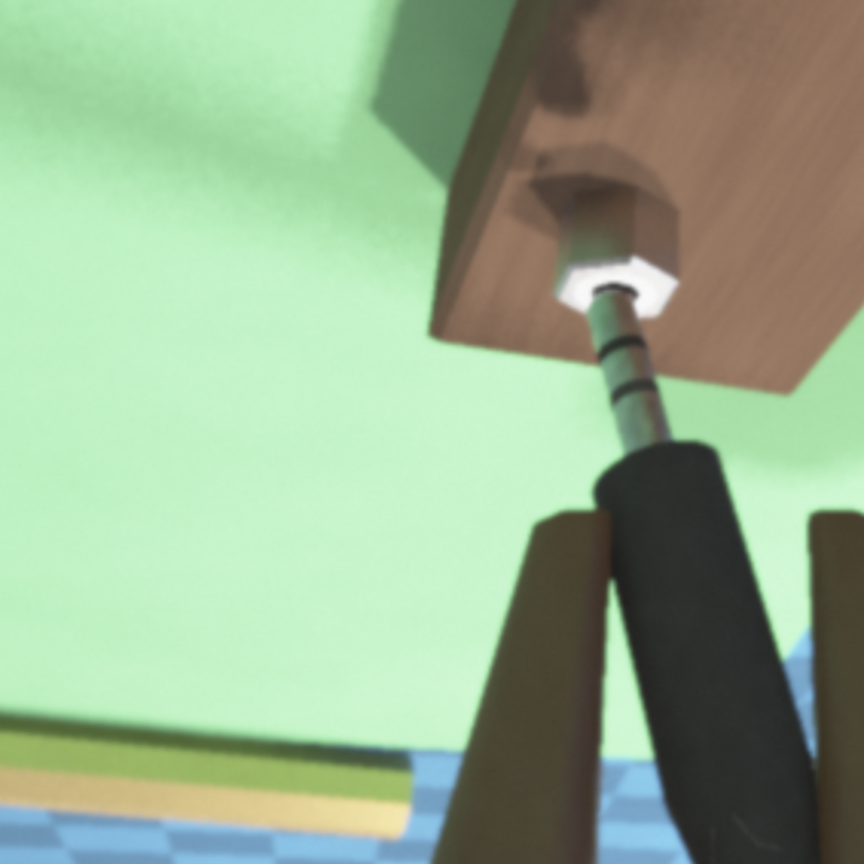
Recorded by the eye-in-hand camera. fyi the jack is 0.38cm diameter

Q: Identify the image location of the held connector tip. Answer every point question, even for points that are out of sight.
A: (608, 300)

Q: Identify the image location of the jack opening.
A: (615, 293)

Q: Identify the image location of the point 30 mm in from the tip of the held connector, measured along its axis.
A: (724, 727)

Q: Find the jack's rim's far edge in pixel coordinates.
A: (614, 306)

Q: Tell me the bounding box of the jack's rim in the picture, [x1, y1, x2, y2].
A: [590, 280, 640, 306]

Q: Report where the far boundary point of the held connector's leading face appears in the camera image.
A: (608, 310)

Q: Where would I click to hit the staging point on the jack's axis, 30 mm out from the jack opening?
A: (592, 723)

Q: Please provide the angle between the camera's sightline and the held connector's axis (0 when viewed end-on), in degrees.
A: 56°

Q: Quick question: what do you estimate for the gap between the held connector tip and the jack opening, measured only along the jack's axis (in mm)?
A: 3 mm

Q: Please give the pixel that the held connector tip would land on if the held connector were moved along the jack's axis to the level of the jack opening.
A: (611, 258)

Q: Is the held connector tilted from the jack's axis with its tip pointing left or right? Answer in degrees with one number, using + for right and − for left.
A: -15

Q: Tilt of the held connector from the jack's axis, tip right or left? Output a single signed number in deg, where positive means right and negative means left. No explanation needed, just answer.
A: -15

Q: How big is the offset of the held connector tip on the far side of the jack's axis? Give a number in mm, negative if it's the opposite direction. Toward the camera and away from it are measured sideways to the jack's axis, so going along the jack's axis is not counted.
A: -5

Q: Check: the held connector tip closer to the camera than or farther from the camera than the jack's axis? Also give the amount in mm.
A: closer, 5 mm

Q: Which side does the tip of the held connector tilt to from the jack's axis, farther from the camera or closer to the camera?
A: farther

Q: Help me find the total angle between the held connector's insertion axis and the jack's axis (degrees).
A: 16°
